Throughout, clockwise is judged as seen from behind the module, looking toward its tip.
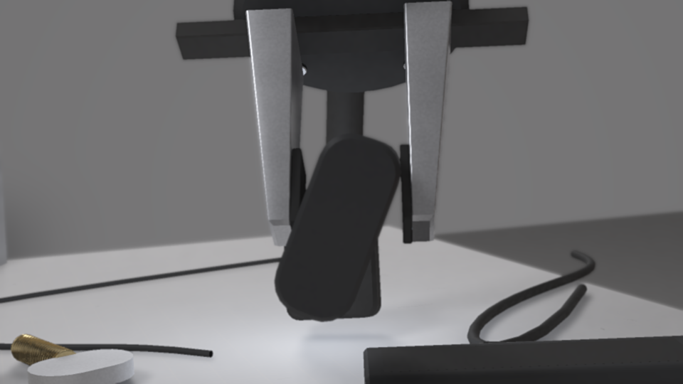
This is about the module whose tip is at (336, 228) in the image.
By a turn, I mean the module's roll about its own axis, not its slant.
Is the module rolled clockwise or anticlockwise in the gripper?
Anticlockwise
